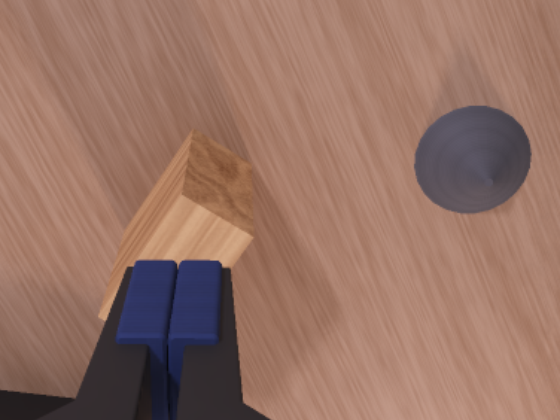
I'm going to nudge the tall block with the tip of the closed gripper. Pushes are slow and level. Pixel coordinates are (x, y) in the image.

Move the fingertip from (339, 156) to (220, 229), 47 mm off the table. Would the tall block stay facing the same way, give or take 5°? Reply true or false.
true
